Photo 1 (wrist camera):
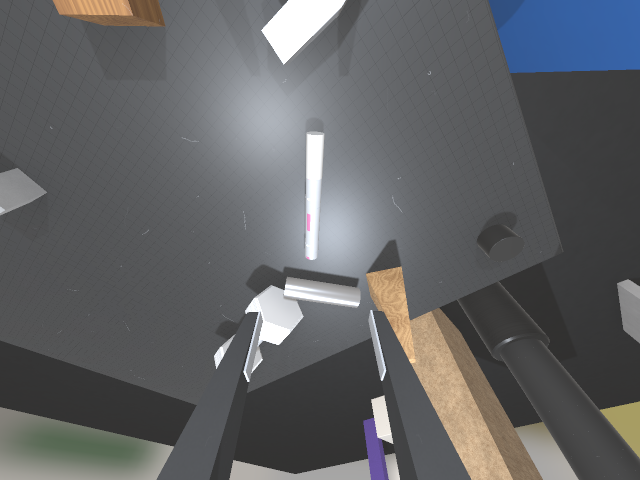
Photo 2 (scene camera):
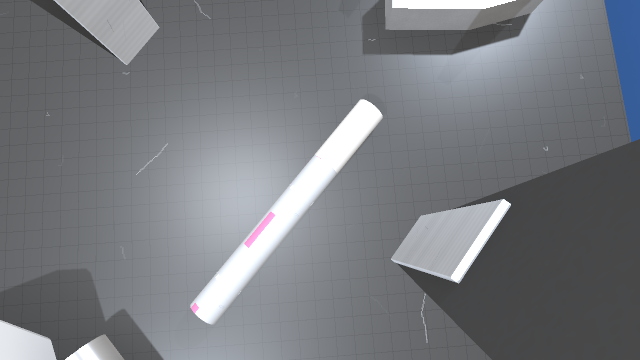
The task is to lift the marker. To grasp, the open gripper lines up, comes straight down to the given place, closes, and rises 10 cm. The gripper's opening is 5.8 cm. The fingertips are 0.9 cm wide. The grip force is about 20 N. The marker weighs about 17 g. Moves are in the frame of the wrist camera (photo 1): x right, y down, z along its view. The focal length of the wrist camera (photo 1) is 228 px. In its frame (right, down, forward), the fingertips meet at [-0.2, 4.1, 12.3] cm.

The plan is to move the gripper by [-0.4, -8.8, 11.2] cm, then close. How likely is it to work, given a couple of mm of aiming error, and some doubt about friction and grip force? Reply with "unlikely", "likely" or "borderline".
borderline

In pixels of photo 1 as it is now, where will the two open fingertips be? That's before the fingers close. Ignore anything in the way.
[285, 194] and [341, 194]

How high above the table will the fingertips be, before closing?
0.9 cm
